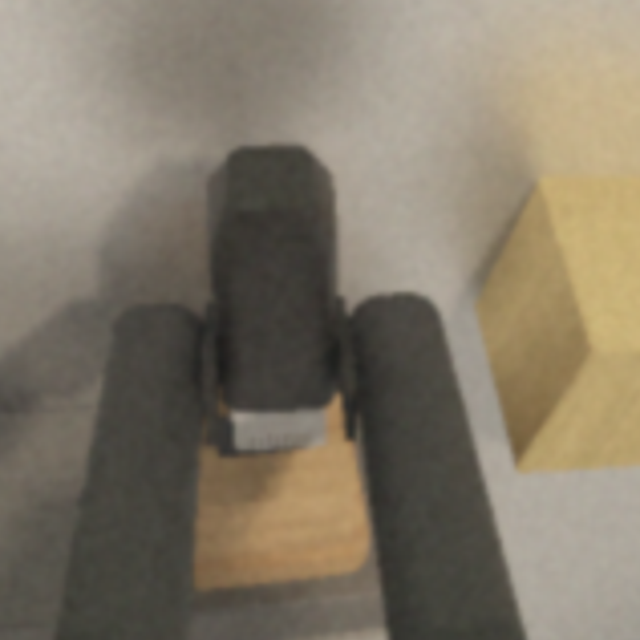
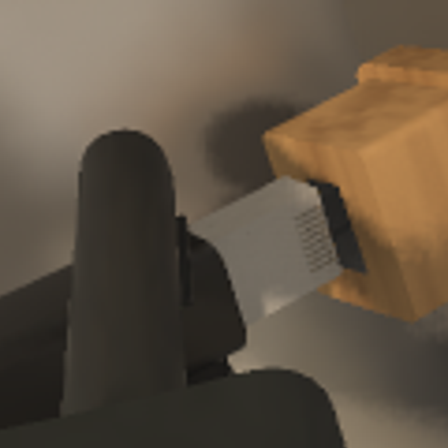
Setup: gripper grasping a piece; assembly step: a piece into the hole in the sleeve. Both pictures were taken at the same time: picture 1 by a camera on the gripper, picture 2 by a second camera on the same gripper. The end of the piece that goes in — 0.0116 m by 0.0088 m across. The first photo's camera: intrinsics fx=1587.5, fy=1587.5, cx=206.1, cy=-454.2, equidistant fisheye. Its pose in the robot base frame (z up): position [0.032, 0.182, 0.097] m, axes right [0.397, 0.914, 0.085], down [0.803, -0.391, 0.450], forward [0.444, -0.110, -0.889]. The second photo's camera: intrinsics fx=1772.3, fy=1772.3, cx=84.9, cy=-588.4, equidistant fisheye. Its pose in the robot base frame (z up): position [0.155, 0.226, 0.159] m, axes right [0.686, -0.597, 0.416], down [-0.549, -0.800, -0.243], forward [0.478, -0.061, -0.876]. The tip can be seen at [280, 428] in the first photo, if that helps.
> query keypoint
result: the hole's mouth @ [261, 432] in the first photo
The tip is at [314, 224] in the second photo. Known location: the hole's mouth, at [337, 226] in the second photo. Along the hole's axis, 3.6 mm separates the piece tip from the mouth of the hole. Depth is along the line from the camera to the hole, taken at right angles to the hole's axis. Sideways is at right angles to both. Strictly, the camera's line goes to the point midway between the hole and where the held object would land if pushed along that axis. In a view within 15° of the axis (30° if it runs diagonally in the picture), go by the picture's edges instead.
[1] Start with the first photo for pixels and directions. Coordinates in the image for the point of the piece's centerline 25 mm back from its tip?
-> [276, 322]
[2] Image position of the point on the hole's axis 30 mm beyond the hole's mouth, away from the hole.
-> [254, 308]
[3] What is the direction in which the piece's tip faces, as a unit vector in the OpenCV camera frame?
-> [0.05, 0.89, 0.45]
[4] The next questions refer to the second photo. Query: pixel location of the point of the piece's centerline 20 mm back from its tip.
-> [166, 301]
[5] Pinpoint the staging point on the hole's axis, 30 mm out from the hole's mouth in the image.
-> [117, 342]
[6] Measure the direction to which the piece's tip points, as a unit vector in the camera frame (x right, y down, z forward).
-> [0.86, -0.24, 0.46]
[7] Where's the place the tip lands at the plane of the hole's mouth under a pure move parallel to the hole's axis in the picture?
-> [339, 210]
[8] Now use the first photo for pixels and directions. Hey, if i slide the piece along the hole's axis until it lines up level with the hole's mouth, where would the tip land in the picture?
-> [281, 441]
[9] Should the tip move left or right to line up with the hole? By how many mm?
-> 2.6 mm left
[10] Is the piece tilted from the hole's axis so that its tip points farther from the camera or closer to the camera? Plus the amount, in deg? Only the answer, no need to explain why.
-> 1° closer
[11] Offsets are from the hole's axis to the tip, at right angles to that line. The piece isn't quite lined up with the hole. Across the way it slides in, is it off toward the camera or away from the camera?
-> toward
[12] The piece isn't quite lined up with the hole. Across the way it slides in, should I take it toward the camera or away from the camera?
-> away
